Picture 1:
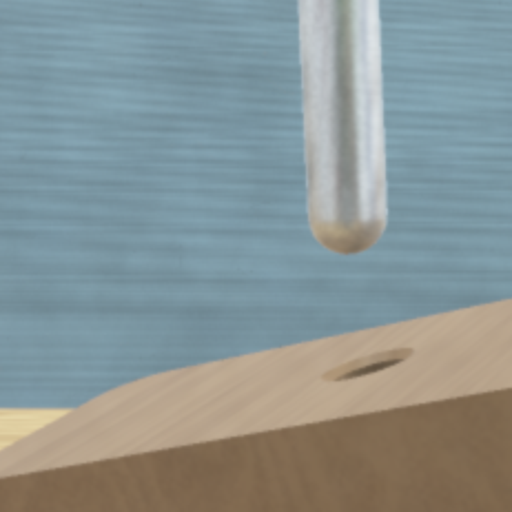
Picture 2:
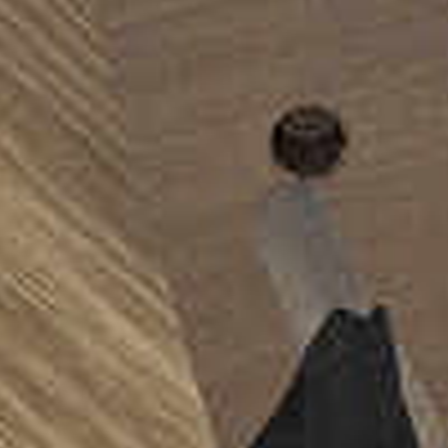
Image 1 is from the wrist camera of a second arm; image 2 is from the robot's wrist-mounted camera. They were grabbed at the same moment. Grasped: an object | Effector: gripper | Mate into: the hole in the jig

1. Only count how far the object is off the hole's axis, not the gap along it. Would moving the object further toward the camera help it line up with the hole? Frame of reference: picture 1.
No

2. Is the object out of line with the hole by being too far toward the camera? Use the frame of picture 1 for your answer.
Yes

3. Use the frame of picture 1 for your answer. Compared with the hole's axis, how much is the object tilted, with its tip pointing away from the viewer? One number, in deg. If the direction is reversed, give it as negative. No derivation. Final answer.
-1

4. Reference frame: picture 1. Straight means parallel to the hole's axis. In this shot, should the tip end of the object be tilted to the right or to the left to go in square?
It should be tilted to the right.

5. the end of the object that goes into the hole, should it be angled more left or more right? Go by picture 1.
right

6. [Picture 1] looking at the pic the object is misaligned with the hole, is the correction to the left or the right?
to the left
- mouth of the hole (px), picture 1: (367, 364)
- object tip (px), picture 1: (349, 253)
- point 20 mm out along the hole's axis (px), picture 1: (320, 212)
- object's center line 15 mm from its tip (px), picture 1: (343, 128)
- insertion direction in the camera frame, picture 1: [0.30, 0.95, 0.07]
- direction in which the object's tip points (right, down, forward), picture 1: [0.05, 1.00, 0.07]
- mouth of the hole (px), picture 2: (307, 142)
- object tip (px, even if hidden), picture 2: (281, 202)
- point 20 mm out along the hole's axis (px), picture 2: (307, 166)
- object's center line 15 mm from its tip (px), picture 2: (302, 247)
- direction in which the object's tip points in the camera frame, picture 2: [-0.20, -0.38, 0.90]
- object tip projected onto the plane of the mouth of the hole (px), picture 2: (283, 182)
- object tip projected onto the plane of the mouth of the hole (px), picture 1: (385, 369)
